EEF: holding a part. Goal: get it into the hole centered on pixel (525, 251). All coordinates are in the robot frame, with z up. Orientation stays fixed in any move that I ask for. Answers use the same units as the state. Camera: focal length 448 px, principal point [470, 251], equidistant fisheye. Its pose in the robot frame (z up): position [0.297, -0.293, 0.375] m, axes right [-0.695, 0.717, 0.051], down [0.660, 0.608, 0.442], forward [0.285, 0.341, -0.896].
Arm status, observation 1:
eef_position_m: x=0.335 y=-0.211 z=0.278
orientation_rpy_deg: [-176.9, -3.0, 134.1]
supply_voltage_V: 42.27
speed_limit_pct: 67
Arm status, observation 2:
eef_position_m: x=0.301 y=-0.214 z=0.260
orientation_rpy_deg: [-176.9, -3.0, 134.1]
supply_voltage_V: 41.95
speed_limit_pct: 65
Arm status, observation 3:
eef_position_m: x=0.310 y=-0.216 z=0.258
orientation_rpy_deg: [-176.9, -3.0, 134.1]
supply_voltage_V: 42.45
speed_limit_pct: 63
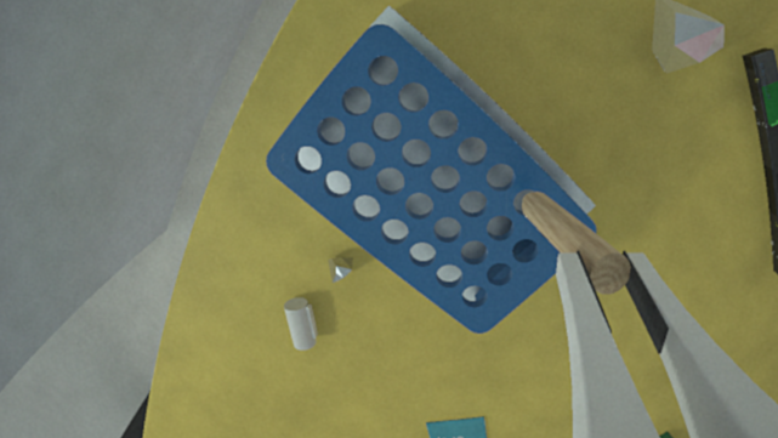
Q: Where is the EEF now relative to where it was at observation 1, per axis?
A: x=-0.025 y=-0.005 z=-0.020
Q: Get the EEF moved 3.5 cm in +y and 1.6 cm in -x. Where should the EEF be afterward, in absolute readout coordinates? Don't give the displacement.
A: x=0.294 y=-0.181 z=0.258
